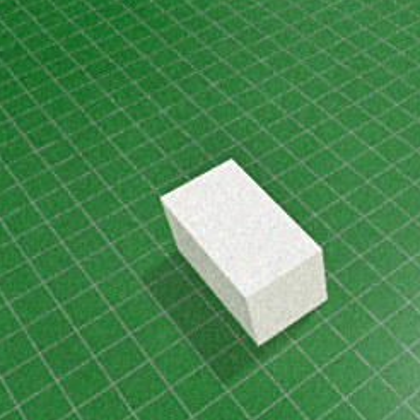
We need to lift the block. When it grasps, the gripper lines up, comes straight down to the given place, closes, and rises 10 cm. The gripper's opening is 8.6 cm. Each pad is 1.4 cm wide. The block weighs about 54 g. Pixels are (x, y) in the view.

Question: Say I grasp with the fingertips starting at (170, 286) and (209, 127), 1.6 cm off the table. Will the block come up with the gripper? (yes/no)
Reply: no
